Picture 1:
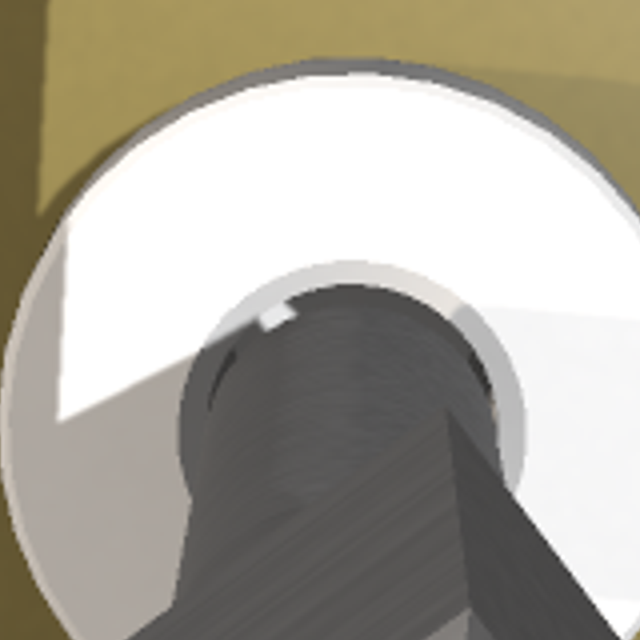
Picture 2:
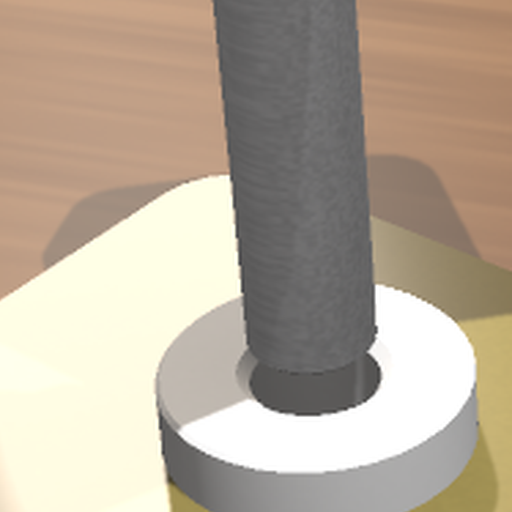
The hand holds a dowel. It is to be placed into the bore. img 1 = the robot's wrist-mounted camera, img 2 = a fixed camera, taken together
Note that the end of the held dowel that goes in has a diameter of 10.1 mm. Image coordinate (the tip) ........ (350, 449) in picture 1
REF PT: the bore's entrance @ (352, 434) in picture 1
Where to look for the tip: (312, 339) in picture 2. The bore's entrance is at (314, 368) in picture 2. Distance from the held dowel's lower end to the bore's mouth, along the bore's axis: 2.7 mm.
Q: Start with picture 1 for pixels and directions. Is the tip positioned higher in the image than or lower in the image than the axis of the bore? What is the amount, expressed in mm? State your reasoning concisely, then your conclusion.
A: Tip at (350, 449), bore at (352, 434)
Gap along the axis ≈ 2.7 mm
Pushed straight in, it lands at (350, 435)
Its miss has a component of 0.2 px toward the bottom of the picture
Scale that way ≈ 28.09 px/mm
Offset = 0.2 / 28.09 = 0.0 mm
So: 0.0 mm
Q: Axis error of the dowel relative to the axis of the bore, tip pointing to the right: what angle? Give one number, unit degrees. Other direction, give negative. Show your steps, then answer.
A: Tip at (350, 449)
20 mm back along its center line: (350, 573)
If it were straight, that would be at (349, 573)
The difference has a component of 1.1 px to the right
At about 33.33 px/mm, that's 1.1 / 33.33 = 0.0 mm
Its back end leans asin(0.0 / 20) = 0° that way
So: 0
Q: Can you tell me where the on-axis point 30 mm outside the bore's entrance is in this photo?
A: (350, 627)
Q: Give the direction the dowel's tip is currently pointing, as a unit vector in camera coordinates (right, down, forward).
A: [0.00, -0.28, 0.96]
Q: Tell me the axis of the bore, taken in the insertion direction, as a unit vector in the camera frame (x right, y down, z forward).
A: [0.00, -0.28, 0.96]
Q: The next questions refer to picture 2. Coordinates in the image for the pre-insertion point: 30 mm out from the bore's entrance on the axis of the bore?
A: (287, 29)
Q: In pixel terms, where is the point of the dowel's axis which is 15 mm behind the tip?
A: (298, 174)
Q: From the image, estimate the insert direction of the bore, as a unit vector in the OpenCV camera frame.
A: [0.05, 0.84, 0.55]
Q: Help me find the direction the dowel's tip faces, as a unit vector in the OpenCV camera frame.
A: [0.05, 0.84, 0.55]
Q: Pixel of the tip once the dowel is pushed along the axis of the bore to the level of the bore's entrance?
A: (314, 367)
